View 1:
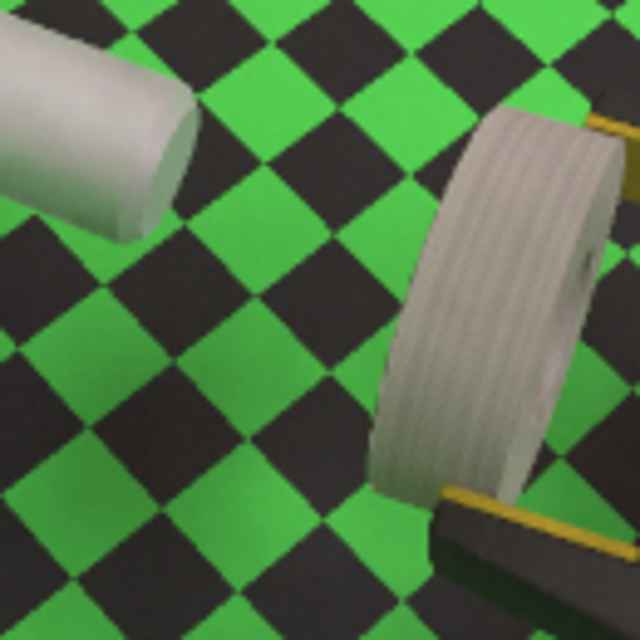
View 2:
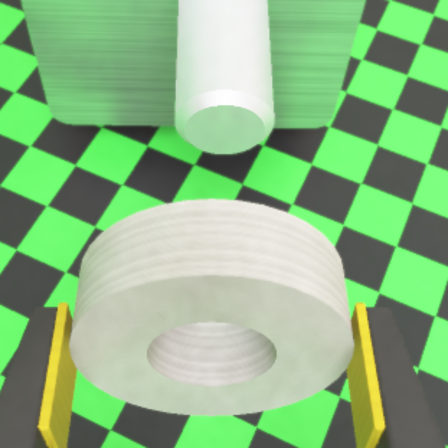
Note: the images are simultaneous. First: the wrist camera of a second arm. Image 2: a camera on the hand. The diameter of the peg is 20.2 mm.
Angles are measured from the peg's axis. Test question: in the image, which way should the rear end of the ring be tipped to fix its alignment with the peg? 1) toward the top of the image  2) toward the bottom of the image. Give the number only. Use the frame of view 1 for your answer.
2
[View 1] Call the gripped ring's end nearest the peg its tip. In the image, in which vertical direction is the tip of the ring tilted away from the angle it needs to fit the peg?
Down
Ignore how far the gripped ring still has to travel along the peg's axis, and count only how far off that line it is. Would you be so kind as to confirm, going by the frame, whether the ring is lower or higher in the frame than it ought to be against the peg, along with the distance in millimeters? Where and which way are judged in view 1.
Lower, 2.1 mm
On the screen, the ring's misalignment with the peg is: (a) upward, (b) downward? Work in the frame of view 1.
(b) downward
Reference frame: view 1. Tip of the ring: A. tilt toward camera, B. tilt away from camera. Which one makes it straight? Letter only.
A
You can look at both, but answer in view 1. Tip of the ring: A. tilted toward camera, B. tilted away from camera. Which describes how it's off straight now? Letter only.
B
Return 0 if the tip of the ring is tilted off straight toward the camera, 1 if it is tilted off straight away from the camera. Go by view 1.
1
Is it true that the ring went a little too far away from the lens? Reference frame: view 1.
No
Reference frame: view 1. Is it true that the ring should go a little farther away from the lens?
Yes
